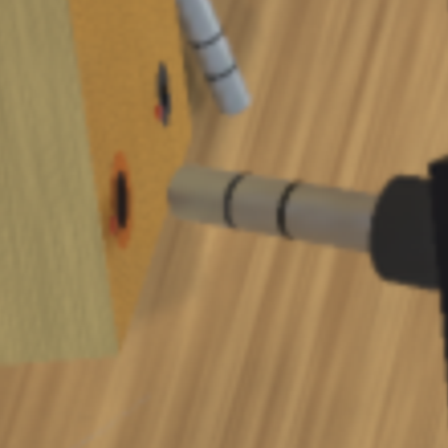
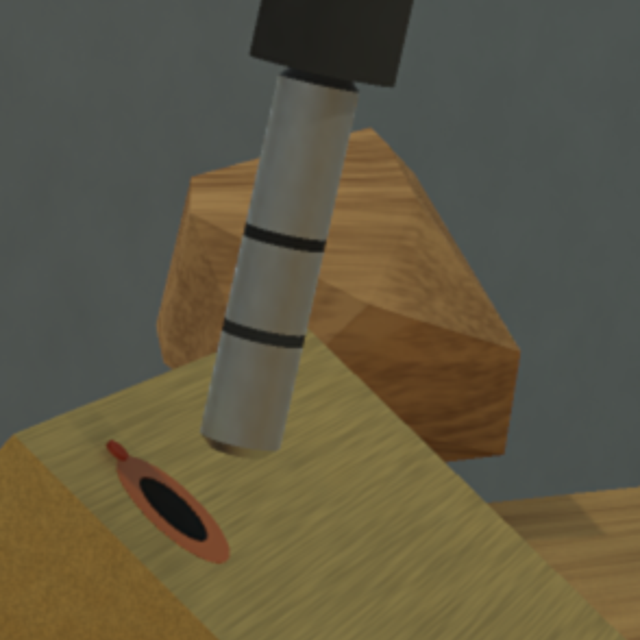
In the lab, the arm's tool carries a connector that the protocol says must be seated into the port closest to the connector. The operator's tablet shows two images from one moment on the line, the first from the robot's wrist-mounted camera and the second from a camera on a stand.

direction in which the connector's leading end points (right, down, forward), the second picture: [-0.22, 0.97, 0.07]

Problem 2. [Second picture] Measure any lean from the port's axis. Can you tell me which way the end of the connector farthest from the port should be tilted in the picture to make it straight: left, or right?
Right
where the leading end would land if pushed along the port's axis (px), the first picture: (122, 195)
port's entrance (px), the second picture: (173, 509)
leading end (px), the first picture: (179, 190)

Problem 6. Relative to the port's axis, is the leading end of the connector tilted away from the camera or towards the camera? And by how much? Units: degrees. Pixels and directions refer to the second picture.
5 degrees towards
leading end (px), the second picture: (237, 451)
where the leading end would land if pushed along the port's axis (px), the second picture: (179, 513)
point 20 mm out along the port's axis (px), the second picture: (344, 324)

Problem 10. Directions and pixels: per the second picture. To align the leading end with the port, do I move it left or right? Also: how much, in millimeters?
1 mm left

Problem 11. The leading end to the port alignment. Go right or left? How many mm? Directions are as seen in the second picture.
1 mm left
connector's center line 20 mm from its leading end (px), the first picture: (319, 214)
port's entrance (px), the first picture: (121, 200)
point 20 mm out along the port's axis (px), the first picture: (290, 186)

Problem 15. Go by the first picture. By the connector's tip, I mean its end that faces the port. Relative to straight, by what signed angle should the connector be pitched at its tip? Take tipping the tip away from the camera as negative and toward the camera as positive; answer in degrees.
+29°

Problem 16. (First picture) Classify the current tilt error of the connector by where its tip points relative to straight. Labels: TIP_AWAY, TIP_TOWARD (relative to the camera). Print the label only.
TIP_AWAY
